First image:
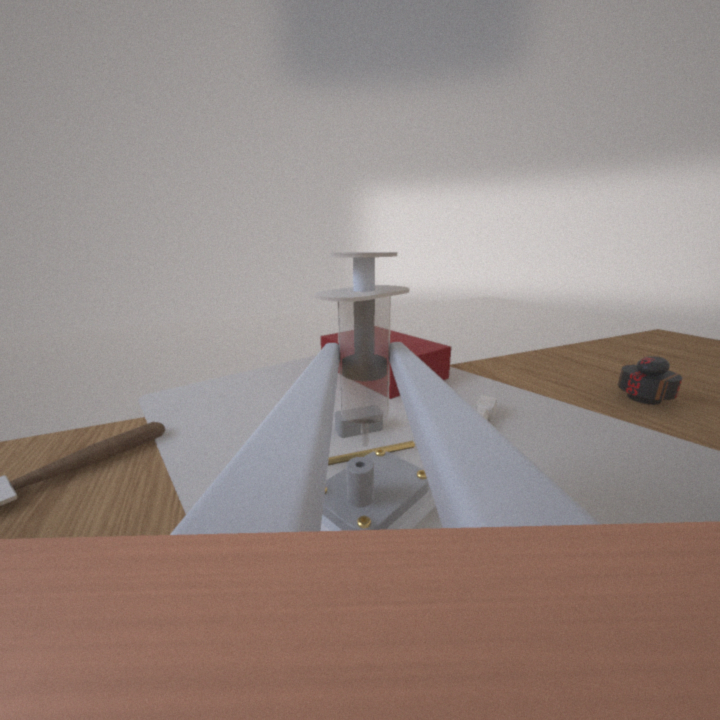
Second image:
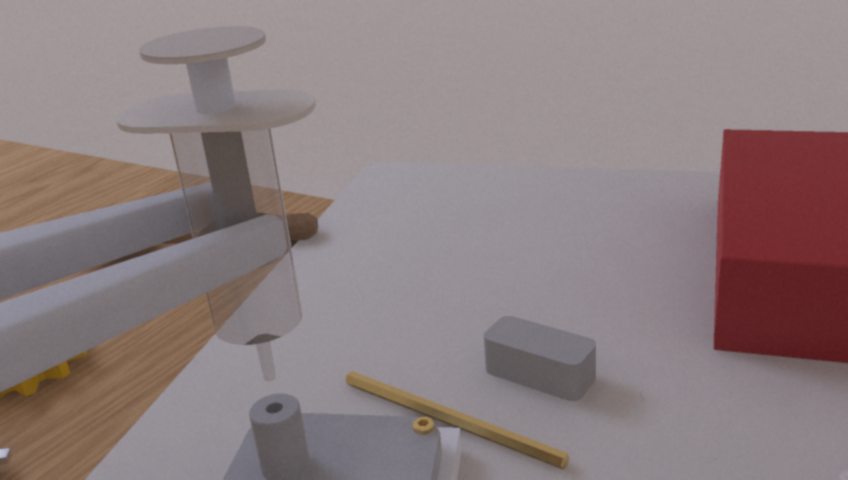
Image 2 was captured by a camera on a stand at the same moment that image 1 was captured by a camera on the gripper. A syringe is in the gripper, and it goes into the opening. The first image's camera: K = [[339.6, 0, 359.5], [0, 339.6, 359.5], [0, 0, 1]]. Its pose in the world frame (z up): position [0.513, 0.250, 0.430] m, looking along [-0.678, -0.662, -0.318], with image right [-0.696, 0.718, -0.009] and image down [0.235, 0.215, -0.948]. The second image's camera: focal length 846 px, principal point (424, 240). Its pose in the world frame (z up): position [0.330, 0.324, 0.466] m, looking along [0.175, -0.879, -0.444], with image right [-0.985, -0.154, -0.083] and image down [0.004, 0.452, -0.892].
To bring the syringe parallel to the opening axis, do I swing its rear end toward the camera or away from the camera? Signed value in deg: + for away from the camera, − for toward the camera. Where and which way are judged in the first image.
0
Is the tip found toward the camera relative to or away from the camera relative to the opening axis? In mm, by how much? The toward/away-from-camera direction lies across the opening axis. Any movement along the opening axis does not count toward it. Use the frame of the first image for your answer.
Toward, 0.4 mm
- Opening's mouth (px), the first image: (360, 464)
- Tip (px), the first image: (364, 444)
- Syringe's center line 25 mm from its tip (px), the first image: (364, 397)
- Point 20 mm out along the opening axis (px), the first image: (359, 428)
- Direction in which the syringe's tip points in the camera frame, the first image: [0.01, 0.95, 0.32]
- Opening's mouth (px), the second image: (274, 407)
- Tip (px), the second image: (270, 378)
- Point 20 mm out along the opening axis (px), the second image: (261, 346)
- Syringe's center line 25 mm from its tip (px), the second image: (253, 295)
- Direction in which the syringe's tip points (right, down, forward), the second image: [0.08, 0.89, 0.44]
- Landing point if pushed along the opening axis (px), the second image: (276, 412)
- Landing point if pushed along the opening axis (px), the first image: (365, 464)
